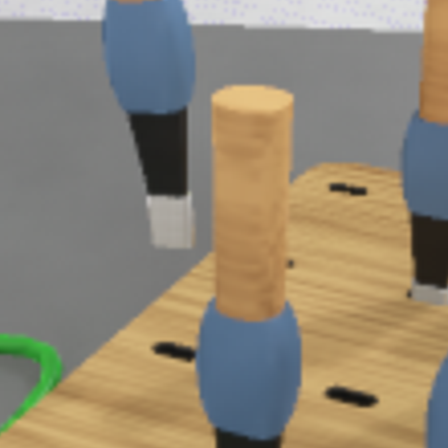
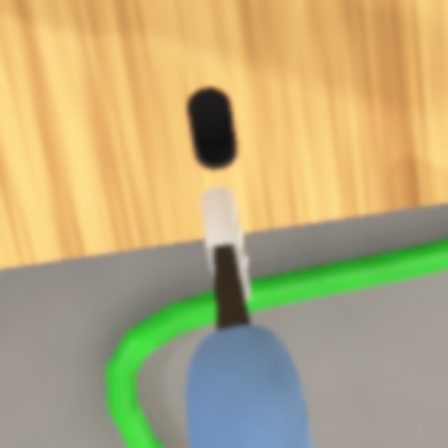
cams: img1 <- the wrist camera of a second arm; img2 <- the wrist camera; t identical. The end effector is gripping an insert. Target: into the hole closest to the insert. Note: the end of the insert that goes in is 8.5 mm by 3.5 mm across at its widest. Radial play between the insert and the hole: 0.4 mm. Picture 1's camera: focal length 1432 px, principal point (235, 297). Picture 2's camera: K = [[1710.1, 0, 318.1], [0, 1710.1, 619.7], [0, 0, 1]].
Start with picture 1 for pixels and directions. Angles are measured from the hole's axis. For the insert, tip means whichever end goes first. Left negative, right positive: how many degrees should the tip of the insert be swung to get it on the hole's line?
-6°
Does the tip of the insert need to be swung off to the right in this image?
No.
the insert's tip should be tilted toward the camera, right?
no
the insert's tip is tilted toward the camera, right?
yes
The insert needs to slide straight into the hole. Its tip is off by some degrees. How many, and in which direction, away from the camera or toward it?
3 degrees, toward the camera.
